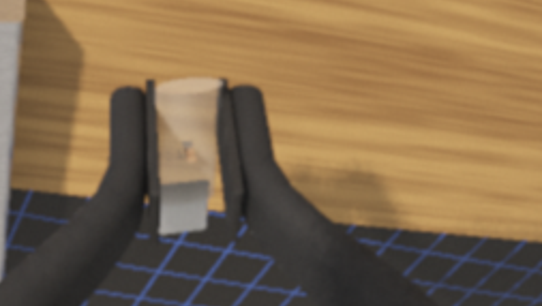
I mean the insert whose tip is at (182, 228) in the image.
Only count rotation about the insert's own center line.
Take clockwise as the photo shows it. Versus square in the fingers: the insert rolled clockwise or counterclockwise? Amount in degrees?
8° counterclockwise

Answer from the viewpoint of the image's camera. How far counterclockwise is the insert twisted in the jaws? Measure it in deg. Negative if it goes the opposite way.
+8

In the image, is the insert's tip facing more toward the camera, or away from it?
away

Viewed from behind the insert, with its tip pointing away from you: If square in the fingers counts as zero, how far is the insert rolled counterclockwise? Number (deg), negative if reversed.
+8
